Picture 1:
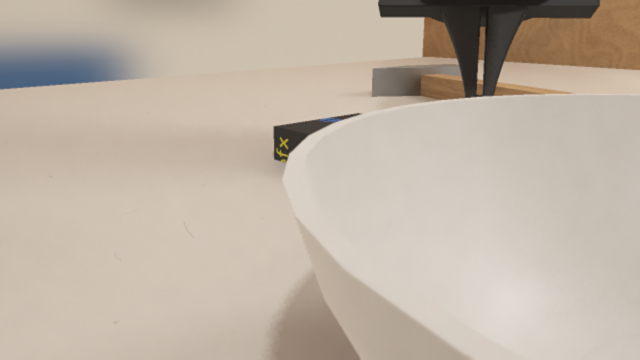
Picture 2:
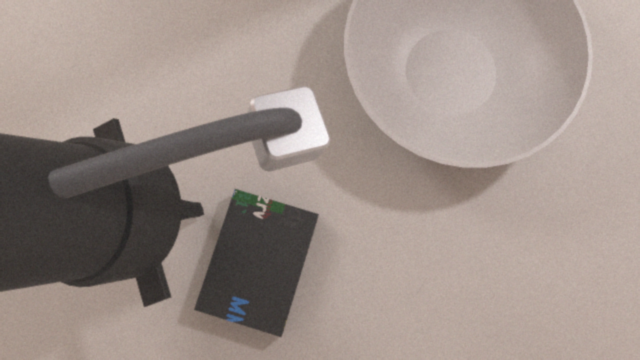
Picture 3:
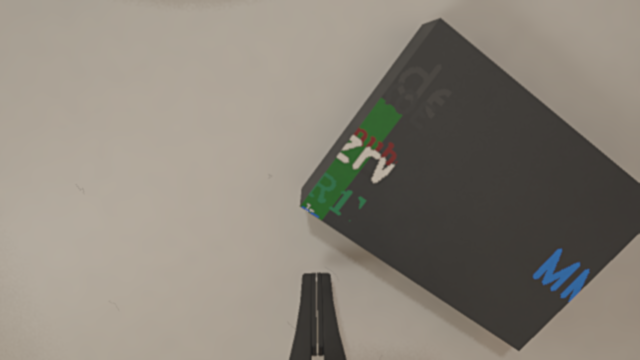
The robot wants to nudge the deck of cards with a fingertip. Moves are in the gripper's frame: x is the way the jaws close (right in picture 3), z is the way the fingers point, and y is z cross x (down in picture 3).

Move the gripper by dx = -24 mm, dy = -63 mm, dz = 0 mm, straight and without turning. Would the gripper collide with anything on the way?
No

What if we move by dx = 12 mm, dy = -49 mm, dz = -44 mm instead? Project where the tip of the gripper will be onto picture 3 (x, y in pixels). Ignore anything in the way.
(381, 300)
